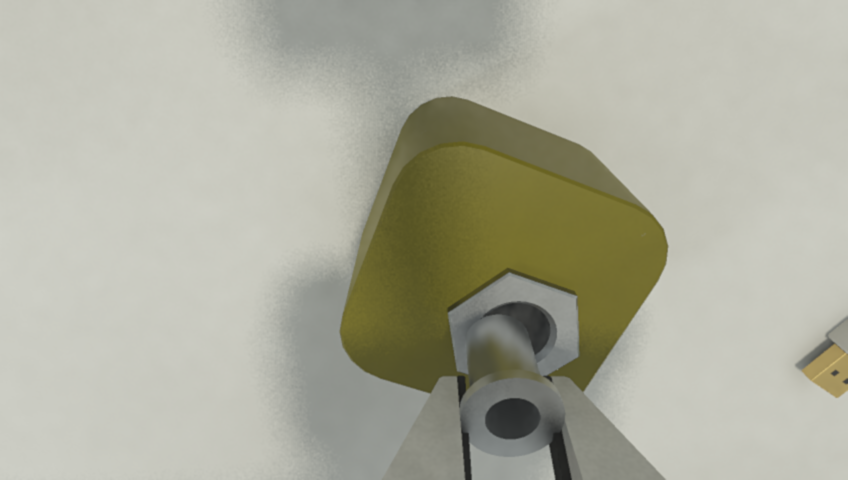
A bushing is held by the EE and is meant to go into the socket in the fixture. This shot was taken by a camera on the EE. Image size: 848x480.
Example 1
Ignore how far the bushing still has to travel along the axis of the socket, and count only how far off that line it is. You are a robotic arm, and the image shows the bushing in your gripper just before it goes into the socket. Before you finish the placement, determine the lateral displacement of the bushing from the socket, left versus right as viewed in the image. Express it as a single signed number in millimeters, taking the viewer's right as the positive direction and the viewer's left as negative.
-3.7 mm
